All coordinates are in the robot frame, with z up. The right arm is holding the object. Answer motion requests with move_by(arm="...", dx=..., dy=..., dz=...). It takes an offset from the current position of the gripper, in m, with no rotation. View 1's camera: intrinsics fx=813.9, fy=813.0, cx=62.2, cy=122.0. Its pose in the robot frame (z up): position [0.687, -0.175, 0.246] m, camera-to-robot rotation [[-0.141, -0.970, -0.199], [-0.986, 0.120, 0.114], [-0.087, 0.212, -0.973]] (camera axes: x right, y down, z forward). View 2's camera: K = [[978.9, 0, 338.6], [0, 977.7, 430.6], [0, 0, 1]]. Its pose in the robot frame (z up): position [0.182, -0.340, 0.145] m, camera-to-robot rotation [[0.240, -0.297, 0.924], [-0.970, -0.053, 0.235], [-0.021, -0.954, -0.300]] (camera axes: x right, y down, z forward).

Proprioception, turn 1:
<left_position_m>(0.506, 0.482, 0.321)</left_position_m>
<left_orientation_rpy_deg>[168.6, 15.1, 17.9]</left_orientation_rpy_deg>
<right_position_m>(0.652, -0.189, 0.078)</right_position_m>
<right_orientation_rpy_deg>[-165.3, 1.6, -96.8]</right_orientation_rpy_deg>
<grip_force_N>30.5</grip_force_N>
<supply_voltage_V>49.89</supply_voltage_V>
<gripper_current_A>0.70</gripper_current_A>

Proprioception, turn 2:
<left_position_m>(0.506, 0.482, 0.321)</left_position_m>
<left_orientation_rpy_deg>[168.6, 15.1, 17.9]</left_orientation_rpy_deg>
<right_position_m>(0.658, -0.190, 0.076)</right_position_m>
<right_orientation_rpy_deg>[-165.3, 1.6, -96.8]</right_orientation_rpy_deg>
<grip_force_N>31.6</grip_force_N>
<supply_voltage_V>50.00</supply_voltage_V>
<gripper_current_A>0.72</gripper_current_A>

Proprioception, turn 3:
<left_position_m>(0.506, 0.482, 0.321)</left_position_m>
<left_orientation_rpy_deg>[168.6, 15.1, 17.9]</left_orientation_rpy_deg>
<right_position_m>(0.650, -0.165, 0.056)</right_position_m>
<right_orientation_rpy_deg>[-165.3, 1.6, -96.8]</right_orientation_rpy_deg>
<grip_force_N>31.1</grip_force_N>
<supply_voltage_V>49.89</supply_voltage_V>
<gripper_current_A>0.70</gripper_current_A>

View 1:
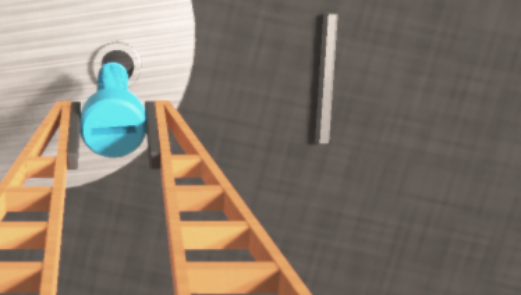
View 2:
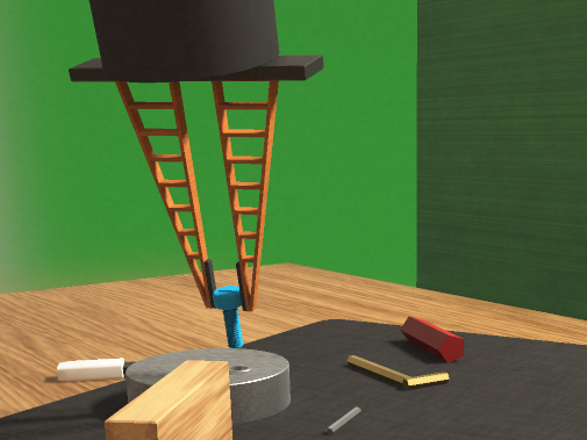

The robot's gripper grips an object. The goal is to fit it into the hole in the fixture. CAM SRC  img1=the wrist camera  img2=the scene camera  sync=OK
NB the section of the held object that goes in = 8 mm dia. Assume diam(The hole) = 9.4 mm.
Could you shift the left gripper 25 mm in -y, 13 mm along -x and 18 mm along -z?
move_by(arm="left", dx=-0.013, dy=-0.025, dz=-0.018)

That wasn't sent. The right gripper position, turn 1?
(0.652, -0.189, 0.078)
